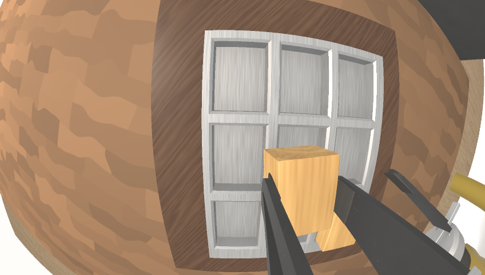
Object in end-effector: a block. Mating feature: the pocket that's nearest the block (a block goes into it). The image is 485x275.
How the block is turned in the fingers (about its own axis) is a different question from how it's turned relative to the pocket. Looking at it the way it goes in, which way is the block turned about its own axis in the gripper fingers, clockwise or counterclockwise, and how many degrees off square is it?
4° counterclockwise

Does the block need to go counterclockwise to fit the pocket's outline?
No

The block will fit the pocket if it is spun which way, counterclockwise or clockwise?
clockwise

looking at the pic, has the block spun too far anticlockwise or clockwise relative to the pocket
anticlockwise

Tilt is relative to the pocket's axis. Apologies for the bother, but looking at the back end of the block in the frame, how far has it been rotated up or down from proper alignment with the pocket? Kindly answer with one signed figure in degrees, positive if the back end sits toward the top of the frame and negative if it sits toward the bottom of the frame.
+3°

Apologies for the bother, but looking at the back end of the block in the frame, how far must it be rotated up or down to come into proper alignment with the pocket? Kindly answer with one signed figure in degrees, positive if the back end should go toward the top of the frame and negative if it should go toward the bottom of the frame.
-3°

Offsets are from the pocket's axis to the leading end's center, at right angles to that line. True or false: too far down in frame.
True

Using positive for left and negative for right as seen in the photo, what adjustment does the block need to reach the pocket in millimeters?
-12.9 mm

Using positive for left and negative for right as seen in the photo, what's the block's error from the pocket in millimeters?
+12.9 mm

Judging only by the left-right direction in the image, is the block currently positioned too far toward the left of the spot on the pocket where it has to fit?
Yes

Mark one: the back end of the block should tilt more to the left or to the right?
left
